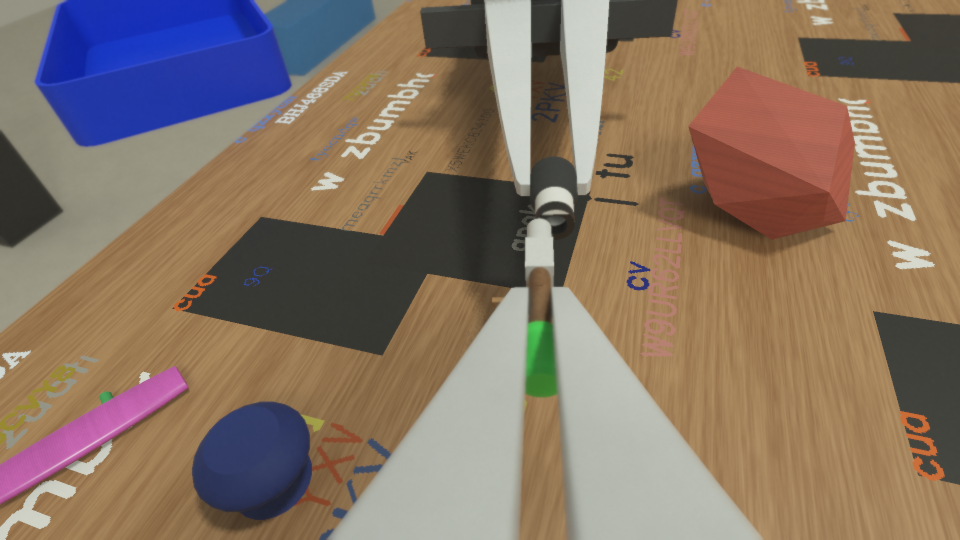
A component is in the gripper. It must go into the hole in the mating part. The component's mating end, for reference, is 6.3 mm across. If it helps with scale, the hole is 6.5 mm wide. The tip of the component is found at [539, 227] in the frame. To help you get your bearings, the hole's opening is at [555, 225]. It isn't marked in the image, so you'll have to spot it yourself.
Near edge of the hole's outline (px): [554, 215]
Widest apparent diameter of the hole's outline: 25 px
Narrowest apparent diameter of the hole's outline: 19 px
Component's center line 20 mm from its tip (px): [539, 282]
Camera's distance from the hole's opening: 14.2 cm
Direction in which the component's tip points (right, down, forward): [0.07, -0.71, 0.70]
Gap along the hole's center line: 0.7 mm
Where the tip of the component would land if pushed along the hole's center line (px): [538, 225]
